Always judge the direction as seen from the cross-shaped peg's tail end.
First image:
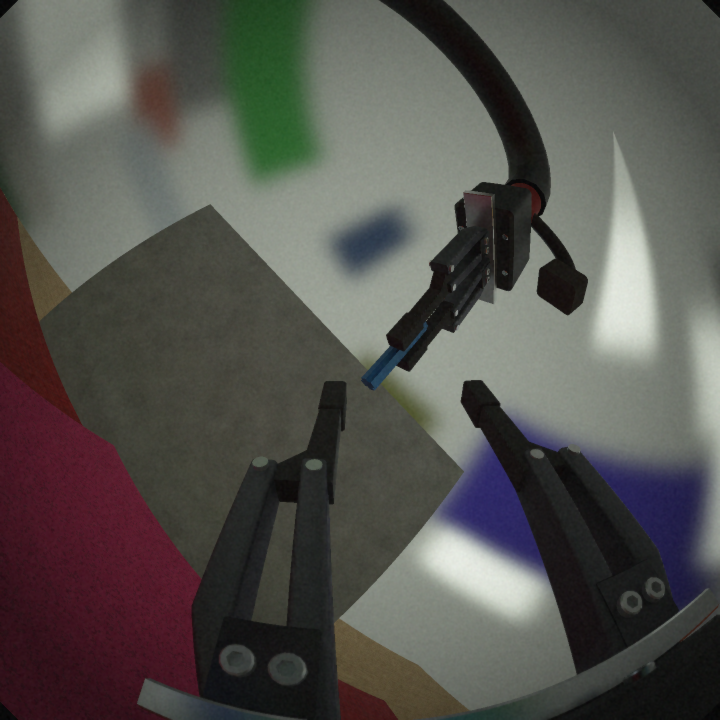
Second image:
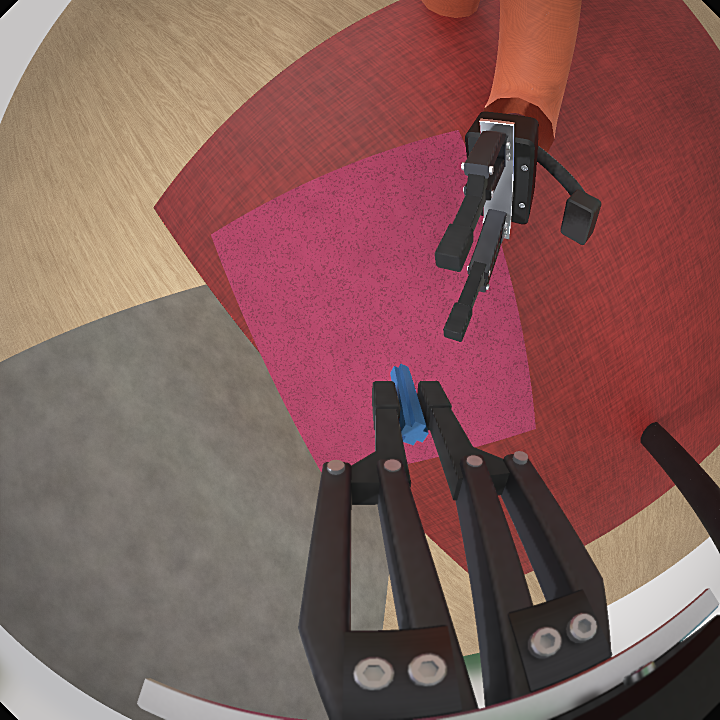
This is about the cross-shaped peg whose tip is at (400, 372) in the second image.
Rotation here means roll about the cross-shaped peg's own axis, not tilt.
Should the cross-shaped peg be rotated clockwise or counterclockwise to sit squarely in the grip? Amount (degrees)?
Counterclockwise, 24 deg
